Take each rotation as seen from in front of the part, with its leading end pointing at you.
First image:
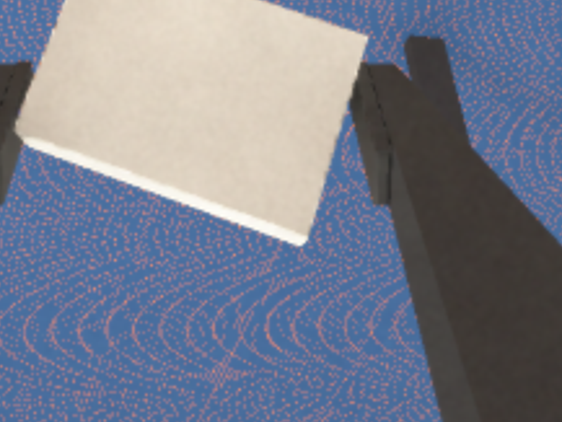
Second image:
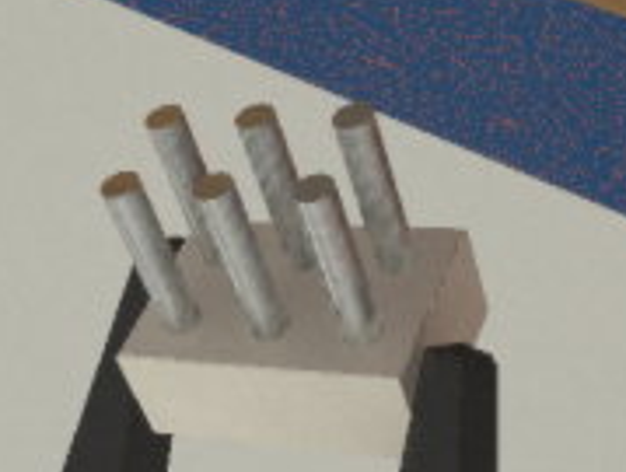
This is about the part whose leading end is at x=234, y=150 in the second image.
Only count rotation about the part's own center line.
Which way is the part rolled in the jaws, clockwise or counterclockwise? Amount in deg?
Counterclockwise, 19°
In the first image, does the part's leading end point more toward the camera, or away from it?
Away
